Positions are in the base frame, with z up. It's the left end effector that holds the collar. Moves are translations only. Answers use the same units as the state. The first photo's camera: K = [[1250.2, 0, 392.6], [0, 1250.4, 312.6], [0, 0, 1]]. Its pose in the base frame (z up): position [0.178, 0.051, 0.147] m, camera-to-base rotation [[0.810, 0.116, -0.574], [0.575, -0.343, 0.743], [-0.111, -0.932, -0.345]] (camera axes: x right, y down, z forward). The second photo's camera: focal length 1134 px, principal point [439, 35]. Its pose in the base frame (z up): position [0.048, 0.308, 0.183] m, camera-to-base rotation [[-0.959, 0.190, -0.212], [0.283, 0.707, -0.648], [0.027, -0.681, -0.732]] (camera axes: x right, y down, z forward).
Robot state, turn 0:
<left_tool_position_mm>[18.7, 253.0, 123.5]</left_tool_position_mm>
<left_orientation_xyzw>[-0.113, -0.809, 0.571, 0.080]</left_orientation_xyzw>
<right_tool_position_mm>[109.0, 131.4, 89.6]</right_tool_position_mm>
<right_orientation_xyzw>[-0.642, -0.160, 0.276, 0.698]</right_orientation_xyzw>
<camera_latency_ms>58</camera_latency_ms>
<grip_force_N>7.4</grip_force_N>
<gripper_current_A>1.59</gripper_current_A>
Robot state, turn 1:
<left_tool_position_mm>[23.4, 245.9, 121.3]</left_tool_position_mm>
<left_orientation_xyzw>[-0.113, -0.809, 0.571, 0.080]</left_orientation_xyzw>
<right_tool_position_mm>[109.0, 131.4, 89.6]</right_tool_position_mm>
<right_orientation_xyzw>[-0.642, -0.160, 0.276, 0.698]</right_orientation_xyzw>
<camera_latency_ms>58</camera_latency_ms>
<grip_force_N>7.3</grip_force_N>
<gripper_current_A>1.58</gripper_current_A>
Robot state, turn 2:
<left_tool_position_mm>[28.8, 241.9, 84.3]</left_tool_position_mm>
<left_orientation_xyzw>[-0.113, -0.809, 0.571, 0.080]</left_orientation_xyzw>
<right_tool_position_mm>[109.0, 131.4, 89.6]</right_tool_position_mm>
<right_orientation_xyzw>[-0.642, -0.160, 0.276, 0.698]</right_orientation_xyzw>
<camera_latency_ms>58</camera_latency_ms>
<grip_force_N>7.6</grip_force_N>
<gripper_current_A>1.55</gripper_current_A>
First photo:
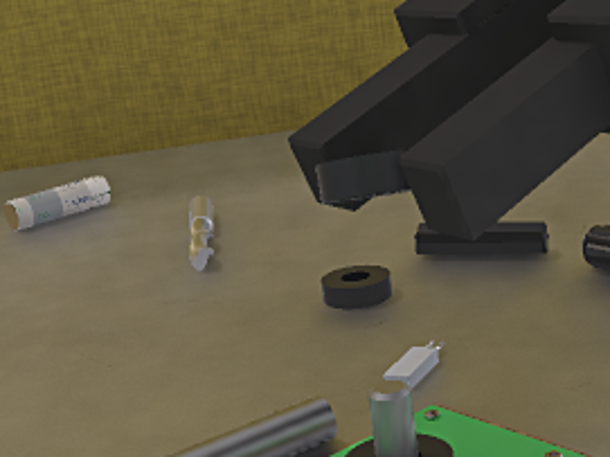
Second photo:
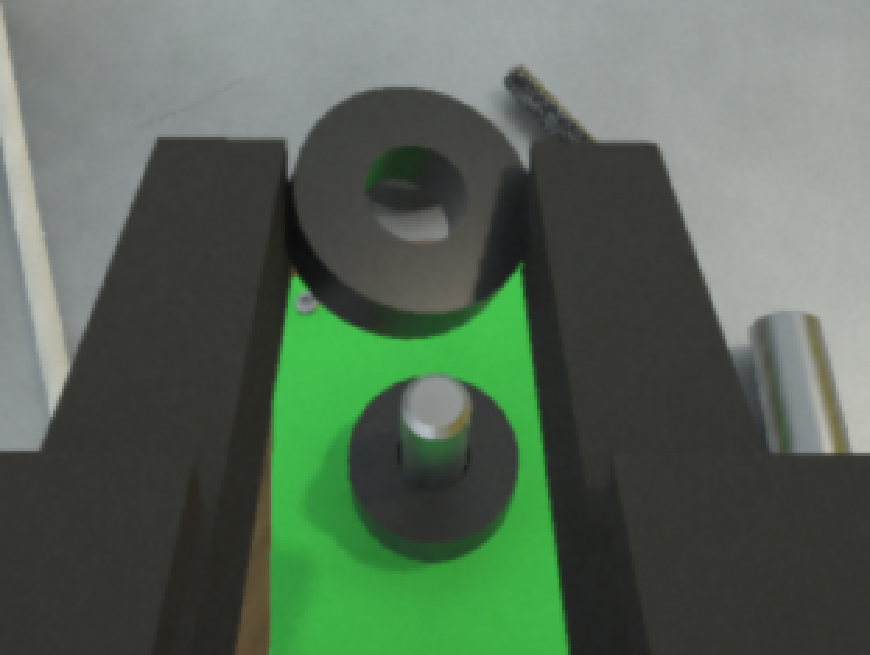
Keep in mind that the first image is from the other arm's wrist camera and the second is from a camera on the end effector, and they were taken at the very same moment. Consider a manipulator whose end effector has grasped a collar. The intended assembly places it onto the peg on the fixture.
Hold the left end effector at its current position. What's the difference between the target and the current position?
[0.0, 0.0, 0.0]

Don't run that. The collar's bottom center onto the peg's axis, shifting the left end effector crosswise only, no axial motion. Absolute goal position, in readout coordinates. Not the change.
[23.7, 242.5, 84.3]
